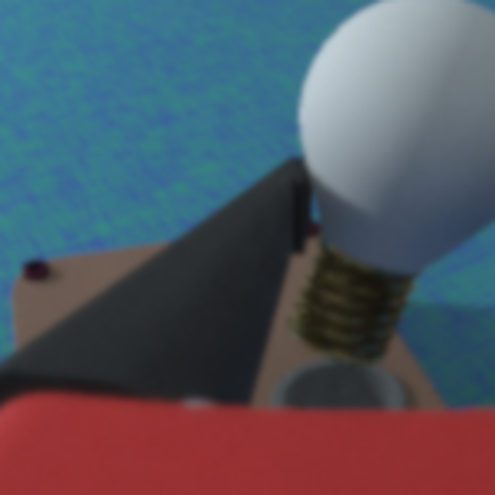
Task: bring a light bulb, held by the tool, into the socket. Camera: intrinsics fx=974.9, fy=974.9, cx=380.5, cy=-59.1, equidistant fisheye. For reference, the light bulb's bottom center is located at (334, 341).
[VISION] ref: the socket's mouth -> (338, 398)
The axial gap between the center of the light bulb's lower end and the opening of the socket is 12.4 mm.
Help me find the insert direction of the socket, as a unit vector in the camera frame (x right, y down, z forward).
[0.00, 0.96, 0.27]
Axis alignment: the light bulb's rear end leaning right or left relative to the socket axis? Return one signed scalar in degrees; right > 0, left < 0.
+22
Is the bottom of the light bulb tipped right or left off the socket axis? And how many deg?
22° left
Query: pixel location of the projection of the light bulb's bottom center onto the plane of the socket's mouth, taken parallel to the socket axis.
(336, 398)
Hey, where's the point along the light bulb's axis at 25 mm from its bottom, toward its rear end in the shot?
(392, 201)
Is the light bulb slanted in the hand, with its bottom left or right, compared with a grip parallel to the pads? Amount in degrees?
21° left
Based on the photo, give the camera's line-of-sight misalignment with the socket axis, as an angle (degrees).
48
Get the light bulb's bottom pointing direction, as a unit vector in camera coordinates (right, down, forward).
[-0.36, 0.93, -0.01]
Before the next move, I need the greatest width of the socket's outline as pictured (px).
110
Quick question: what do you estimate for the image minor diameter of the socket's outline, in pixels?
71
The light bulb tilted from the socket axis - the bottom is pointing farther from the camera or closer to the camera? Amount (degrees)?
15° closer
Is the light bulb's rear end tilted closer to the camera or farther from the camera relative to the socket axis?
farther
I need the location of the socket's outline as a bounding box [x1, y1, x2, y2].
[283, 363, 393, 435]
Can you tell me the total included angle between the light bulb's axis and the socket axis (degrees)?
26
